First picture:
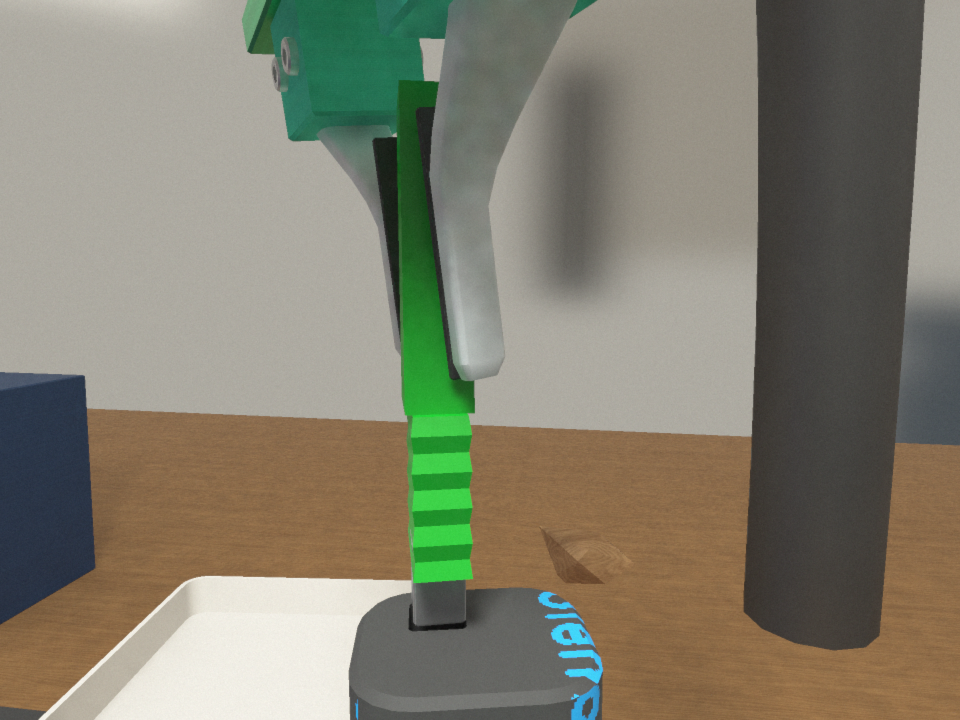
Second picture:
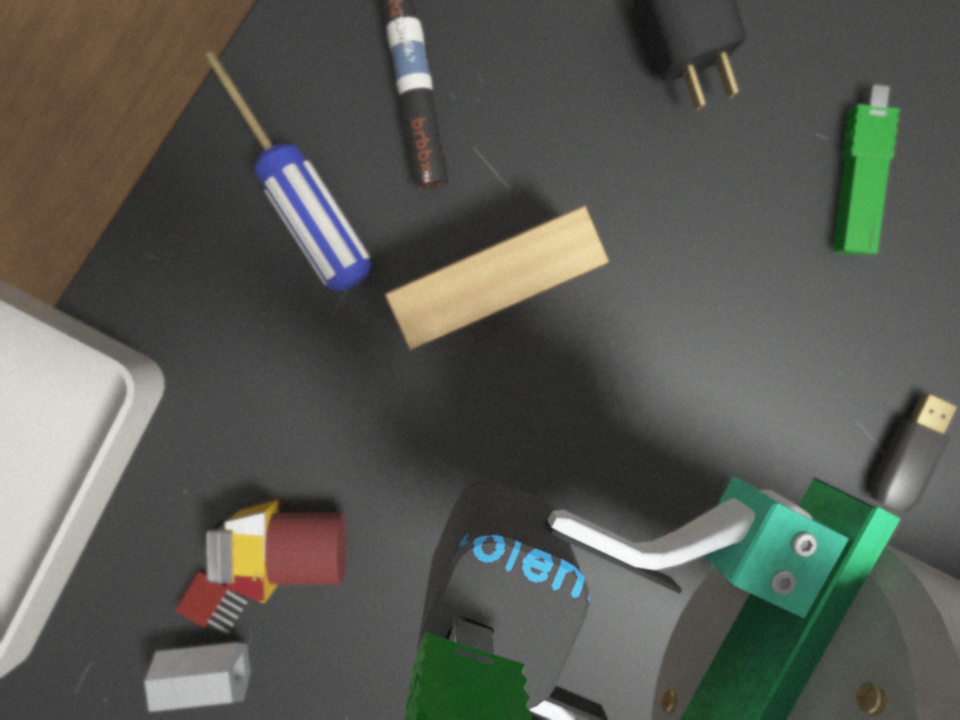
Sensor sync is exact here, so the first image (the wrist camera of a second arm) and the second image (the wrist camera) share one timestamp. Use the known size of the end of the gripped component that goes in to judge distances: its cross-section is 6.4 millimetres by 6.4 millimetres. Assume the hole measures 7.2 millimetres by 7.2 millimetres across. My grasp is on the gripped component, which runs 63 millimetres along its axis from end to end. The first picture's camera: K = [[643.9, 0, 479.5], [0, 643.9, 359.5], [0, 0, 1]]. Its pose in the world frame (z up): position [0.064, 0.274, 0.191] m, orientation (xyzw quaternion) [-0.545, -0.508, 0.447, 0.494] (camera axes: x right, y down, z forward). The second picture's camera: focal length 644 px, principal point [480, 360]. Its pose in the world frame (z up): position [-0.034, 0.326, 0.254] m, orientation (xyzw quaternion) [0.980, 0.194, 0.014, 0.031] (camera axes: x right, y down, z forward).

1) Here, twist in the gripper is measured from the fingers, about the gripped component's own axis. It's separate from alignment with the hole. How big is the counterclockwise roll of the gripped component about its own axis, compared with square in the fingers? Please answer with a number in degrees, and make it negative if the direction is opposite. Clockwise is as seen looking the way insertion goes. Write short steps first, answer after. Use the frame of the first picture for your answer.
Across its tip, its midline runs from [412, 614] to [463, 610]
Square in the fingers, that would run from [414, 617] to [461, 606]
So it's rolled about 18° clockwise
Answer: -18

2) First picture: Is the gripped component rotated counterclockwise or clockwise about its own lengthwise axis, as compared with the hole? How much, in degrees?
Counterclockwise, 4°

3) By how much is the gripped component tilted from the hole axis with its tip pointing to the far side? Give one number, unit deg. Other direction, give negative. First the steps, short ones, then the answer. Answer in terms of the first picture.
Tip at [438, 612]
50 mm back along its center line: [433, 209]
If it were straight, that would be at [433, 209]
The difference has a component of 0.0 px to the far side
At about 1.01 px/mm, that's 0.0 / 1.01 = 0.0 mm
Its tail end leans asin(0.0 / 50) = 0° that way
Answer: 0

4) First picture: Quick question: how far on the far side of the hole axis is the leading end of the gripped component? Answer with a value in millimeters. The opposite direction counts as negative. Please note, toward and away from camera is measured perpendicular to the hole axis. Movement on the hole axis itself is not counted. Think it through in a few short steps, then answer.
The first picture: tip at [438, 612], hole at [437, 615]
The second picture: tip at [468, 641], hole at [467, 640]
Let g be the gap along the axis, d the offset away from the first picture's camera, and s the offset to the right in the first picture
s ≈ 0.1 mm
In the first picture it looks 0.4 mm out along the axis: 0.88 g + 0.47 d = 0.4
In the second picture it looks 0.2 mm across the axis (right is positive): -0.93 d + 0.37 s = 0.2
Solving: g = 0.5 mm, d = -0.2 mm
Answer: -0.2
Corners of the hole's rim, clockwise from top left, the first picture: [409, 602], [463, 600], [467, 628], [408, 631]
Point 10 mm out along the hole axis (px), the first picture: [436, 539]
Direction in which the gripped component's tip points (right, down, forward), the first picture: [0.00, 0.99, 0.11]
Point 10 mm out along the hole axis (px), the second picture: [466, 674]
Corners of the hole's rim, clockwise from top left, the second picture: [455, 613], [495, 628], [478, 666], [439, 651]
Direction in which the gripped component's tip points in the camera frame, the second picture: [-0.01, -0.08, 1.00]
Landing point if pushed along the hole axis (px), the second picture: [468, 639]
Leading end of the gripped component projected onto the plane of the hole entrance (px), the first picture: [438, 616]
